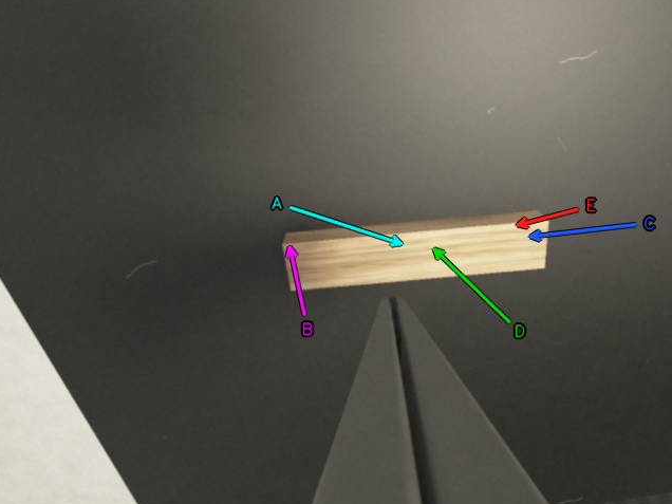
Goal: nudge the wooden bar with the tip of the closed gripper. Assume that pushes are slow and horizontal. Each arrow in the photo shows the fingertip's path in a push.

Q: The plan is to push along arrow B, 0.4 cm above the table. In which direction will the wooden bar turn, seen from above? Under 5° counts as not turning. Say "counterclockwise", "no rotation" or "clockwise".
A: clockwise
